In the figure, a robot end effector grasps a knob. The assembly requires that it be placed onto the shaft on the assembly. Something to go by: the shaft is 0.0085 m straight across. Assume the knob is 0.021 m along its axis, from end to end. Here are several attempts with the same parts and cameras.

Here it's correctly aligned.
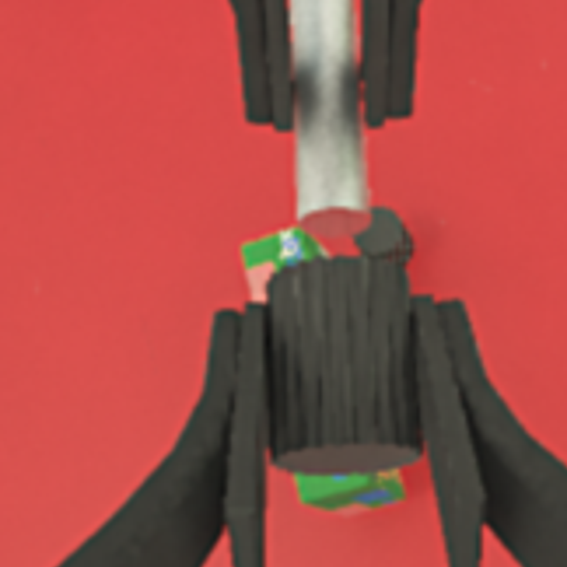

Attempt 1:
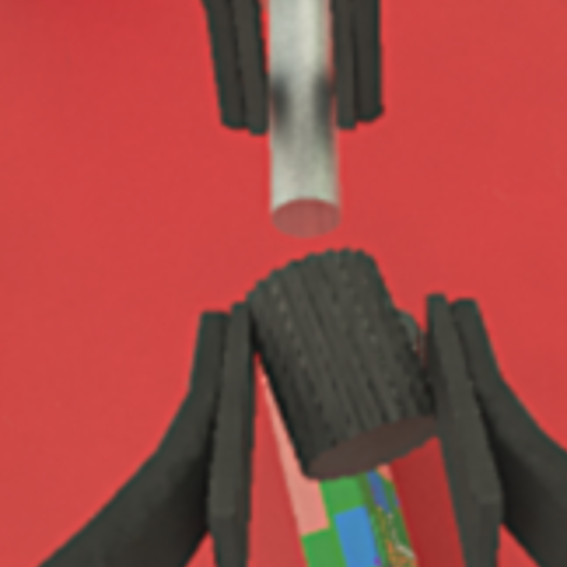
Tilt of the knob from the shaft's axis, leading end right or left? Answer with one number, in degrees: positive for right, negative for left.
-18.1
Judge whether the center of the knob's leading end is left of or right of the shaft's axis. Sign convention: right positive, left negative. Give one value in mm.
0.0
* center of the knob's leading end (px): (308, 286)
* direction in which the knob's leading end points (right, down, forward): [-0.35, -0.79, 0.51]
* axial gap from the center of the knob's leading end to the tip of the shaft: 9.5 mm

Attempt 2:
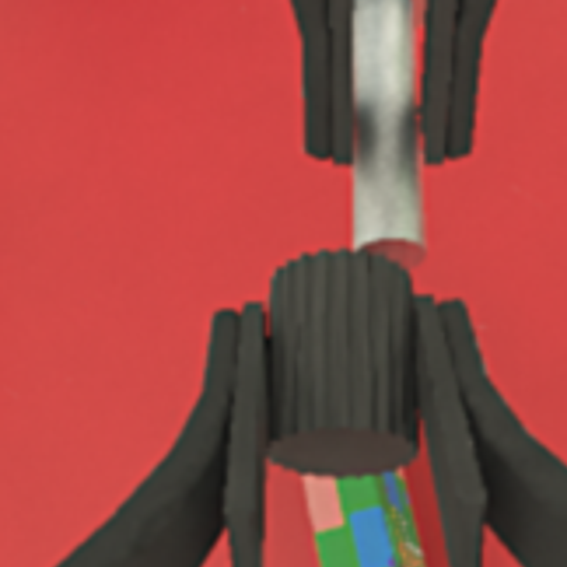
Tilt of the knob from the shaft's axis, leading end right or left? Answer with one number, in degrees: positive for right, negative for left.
0.0
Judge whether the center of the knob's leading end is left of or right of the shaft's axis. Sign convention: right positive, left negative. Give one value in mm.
-5.7
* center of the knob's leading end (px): (341, 283)
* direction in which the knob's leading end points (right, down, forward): [-0.01, -0.81, 0.59]
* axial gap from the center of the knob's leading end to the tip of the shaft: 3.5 mm

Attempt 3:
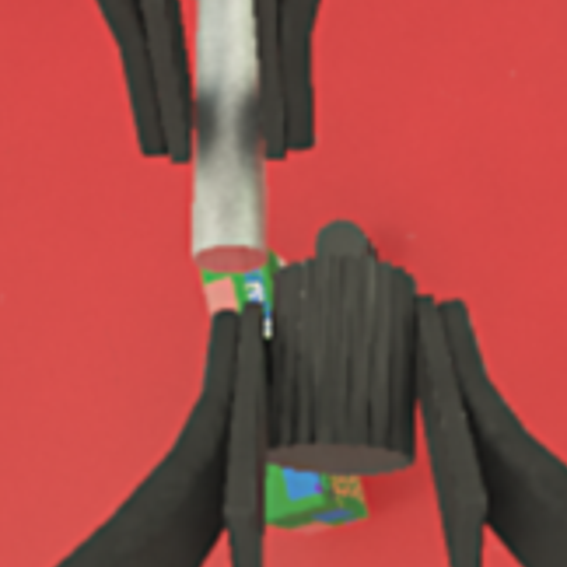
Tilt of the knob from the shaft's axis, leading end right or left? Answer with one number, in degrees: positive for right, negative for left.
5.0
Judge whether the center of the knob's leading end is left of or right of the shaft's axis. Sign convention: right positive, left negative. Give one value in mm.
12.8
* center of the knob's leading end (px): (345, 282)
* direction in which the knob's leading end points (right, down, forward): [0.04, -0.88, 0.48]
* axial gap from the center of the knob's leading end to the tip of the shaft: 2.0 mm

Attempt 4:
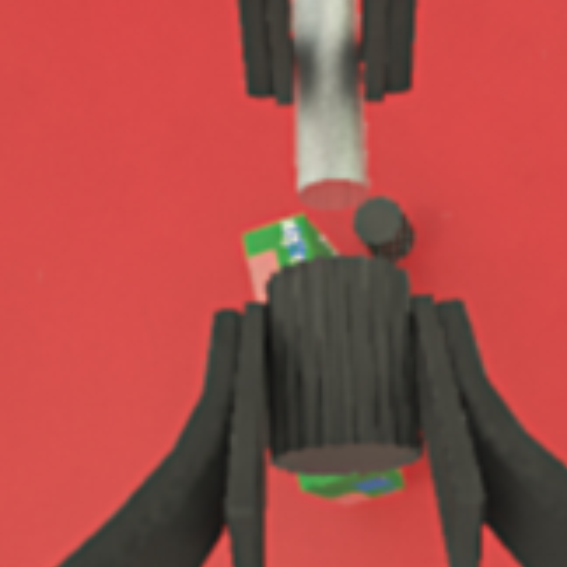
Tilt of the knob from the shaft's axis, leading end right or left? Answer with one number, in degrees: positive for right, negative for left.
-0.3
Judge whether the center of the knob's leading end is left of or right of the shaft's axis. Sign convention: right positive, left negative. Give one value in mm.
0.0
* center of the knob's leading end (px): (337, 282)
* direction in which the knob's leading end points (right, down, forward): [-0.05, -0.88, 0.48]
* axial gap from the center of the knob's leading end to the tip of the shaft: 11.2 mm

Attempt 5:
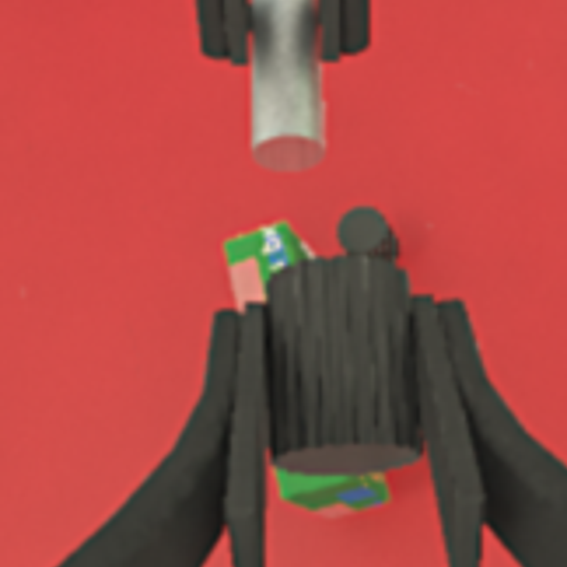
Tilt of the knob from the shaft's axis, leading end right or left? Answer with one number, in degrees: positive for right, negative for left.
-0.1
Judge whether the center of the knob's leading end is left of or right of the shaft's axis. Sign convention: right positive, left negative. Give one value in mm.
5.0
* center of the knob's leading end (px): (337, 282)
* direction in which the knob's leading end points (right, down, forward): [-0.05, -0.88, 0.48]
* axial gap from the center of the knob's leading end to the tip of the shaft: 14.4 mm

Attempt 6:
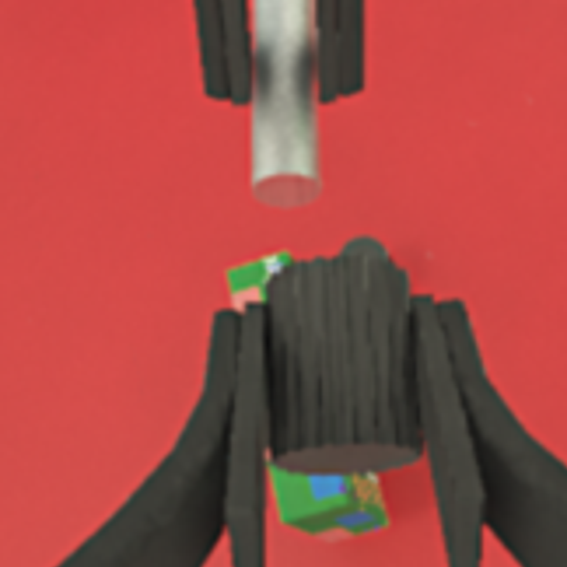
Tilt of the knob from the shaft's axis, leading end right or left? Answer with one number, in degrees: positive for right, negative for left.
-0.6
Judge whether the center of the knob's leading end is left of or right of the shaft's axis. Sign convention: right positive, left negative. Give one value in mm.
5.6
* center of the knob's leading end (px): (337, 282)
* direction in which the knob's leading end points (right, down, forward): [-0.05, -0.88, 0.48]
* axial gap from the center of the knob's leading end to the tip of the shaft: 13.9 mm
